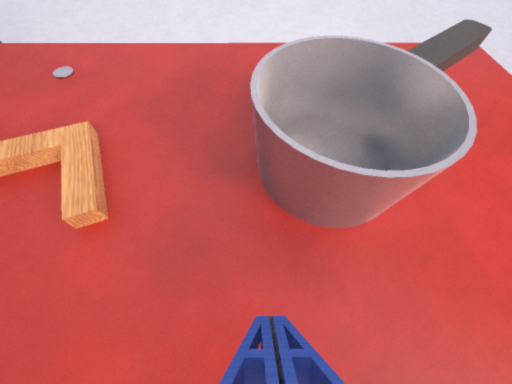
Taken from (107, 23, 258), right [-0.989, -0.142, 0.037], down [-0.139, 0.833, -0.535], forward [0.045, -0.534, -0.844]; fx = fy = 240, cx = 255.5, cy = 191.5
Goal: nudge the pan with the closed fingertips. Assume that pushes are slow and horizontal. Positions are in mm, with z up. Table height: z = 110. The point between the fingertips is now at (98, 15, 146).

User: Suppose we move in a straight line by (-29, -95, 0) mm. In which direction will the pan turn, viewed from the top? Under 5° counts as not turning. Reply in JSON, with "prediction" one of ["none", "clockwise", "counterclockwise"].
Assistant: {"prediction": "none"}

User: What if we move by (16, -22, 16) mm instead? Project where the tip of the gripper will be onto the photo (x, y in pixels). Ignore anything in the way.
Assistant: (241, 252)

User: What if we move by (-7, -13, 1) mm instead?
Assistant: (288, 293)

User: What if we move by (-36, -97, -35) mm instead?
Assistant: (328, 187)
